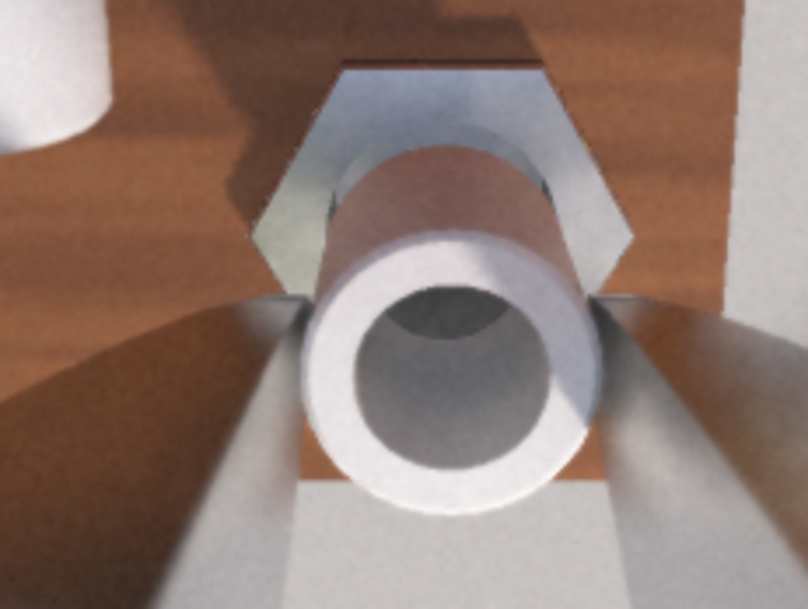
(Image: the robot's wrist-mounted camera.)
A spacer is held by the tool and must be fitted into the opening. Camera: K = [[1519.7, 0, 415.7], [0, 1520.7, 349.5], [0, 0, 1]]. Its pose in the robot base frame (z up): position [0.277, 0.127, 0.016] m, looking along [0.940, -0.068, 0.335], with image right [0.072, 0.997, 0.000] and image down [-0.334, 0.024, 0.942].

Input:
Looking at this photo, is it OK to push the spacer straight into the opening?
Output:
Yes. It's lined up and straight, so guide it straight in.
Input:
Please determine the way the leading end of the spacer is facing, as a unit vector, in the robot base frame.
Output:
[1.00, -0.07, 0.00]
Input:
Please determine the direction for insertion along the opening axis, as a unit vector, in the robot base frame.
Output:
[1.00, -0.07, 0.00]
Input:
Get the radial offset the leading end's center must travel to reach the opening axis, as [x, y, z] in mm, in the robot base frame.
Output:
[0.0, -0.1, 0.0]
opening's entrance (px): (442, 236)
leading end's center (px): (444, 264)
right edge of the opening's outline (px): (558, 228)
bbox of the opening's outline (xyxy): [326, 121, 557, 344]
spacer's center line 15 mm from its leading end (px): (447, 317)
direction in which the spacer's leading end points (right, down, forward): [0.00, -0.33, 0.94]
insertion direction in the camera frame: [0.00, -0.33, 0.94]
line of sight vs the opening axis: 15°
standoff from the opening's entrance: 9.7 mm
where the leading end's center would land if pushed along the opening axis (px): (442, 236)
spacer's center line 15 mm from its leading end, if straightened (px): (447, 317)
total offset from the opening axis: 0.1 mm
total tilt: 0°
